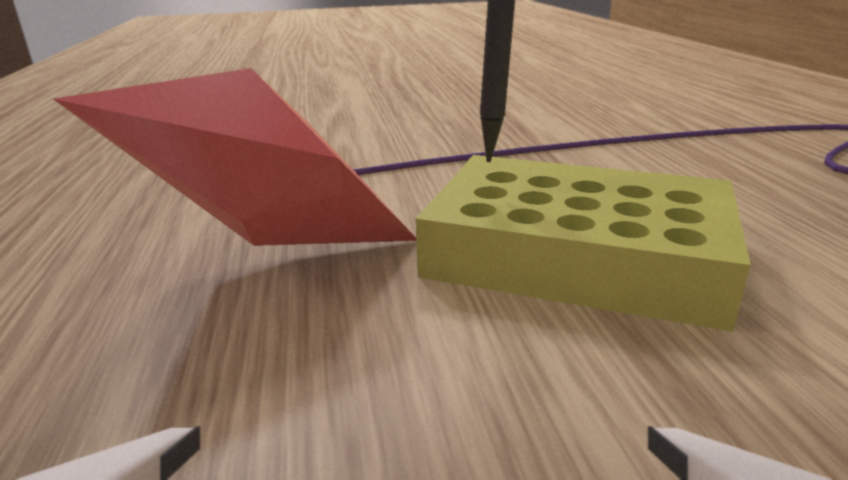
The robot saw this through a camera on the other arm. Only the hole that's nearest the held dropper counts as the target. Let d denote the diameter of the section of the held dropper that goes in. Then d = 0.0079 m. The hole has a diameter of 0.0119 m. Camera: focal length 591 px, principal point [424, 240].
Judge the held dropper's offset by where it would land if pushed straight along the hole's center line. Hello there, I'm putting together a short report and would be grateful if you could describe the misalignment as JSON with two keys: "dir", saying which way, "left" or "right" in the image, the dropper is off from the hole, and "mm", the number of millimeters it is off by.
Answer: {"dir": "left", "mm": 1}
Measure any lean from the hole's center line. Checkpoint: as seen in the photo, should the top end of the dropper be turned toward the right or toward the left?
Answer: left
